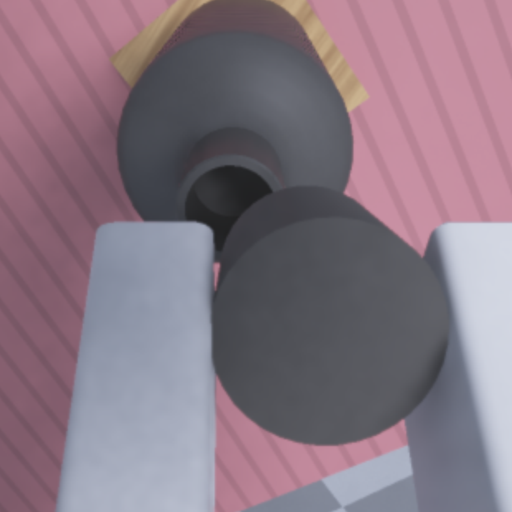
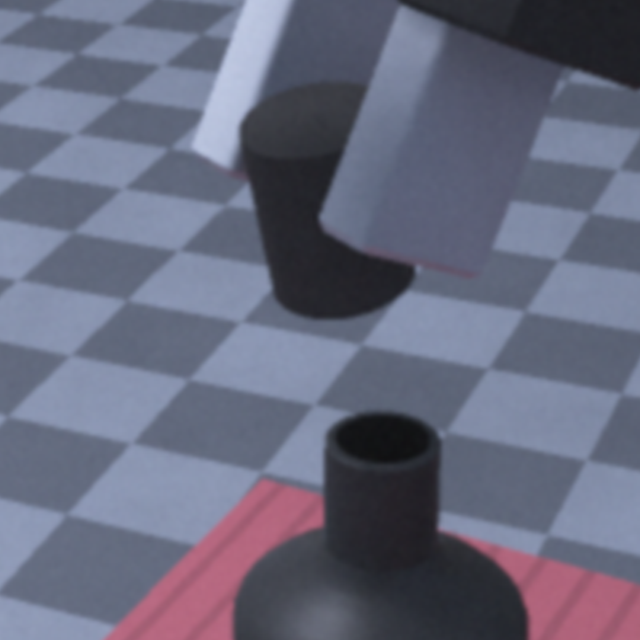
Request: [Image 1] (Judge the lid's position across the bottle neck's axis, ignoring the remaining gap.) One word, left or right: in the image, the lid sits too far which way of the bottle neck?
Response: right

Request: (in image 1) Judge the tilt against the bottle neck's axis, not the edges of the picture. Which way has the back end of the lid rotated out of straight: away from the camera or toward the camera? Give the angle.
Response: Toward the camera, 12°

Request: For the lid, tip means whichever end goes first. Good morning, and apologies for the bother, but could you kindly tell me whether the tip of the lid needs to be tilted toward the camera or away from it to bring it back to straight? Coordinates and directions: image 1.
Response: Toward
